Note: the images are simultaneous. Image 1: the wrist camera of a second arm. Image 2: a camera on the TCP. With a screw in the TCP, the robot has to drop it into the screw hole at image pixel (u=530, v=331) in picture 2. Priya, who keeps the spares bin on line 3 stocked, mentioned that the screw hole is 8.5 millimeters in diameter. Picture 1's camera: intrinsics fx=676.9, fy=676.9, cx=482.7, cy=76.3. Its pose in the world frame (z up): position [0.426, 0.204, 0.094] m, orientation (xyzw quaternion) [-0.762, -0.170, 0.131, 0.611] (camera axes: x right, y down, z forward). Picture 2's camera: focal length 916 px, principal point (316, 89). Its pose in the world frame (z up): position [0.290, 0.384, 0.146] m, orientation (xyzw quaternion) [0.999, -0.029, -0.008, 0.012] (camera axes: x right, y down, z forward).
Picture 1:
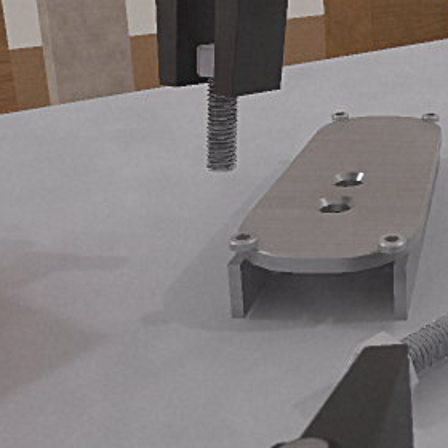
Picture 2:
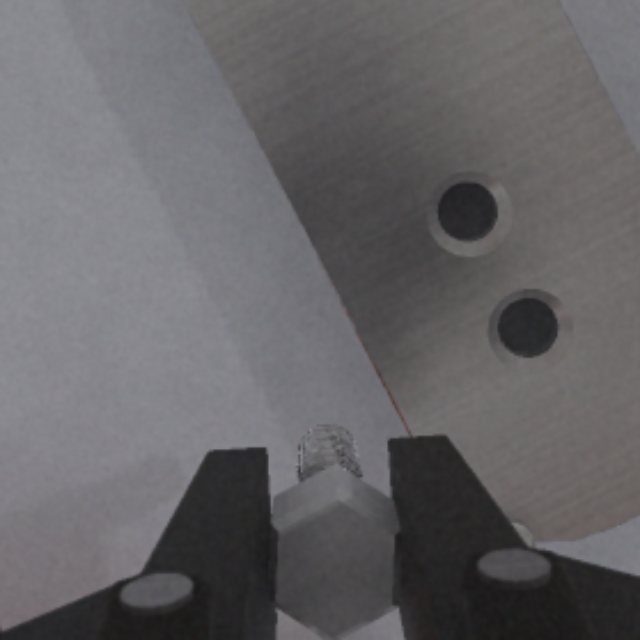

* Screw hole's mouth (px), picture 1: (334, 204)
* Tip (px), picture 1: (221, 168)
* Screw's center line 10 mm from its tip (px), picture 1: (222, 132)
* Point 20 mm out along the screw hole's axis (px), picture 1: (331, 134)
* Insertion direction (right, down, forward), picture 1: [-0.01, 0.98, 0.22]
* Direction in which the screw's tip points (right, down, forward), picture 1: [-0.07, 0.99, 0.14]
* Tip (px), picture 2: (327, 452)
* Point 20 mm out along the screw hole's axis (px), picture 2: (568, 380)
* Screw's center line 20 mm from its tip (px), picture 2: (331, 511)
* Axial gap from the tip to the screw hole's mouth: 9.5 mm
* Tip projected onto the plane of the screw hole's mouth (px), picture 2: (328, 424)
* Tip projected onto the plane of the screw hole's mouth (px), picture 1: (224, 200)

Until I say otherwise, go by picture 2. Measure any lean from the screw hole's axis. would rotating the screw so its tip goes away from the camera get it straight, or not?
no

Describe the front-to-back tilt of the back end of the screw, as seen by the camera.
Leaning toward the camera

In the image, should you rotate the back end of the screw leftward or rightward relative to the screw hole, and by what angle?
Leftward, 3.0°

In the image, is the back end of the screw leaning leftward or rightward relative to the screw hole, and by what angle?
Rightward, 3.0°

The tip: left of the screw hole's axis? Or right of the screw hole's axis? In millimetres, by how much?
31.0 mm left

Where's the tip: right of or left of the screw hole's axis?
Left

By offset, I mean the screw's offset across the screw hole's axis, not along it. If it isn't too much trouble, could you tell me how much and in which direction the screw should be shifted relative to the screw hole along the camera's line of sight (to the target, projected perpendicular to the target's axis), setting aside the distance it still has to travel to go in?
4.0 mm toward the camera

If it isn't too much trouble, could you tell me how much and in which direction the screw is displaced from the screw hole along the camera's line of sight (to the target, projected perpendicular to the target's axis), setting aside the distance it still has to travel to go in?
4.0 mm away from the camera
